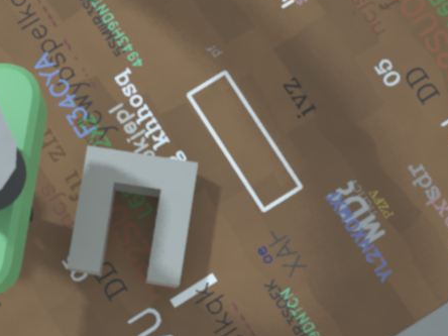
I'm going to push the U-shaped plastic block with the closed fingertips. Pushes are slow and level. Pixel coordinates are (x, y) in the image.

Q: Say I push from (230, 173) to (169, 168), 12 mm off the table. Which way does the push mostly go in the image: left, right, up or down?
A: left

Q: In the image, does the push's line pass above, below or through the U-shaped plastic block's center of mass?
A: Above it

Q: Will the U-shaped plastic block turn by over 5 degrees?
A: Yes.
